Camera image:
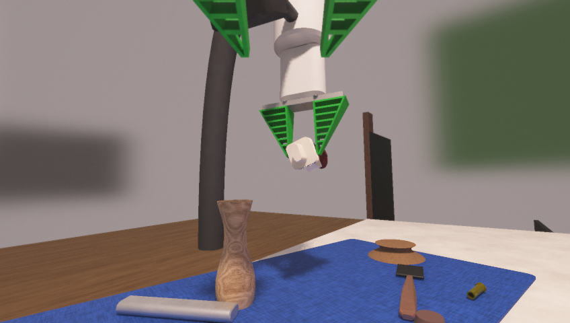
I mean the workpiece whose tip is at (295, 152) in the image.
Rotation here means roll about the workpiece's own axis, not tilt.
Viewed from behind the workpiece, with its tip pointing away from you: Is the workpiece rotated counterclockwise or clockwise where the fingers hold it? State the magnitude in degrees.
Clockwise, 19 degrees

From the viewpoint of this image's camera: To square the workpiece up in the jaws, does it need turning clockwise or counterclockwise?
Clockwise

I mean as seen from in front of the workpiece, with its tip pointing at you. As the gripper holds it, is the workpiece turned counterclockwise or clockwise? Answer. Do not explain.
Counterclockwise

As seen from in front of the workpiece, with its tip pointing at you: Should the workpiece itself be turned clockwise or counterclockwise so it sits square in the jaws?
Clockwise
